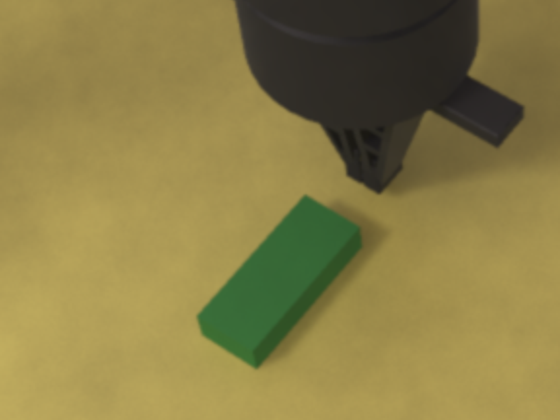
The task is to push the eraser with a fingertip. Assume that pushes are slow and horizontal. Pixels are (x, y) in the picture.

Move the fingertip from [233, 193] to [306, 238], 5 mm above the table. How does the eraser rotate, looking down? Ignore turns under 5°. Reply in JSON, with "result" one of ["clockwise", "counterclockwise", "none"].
{"result": "clockwise"}
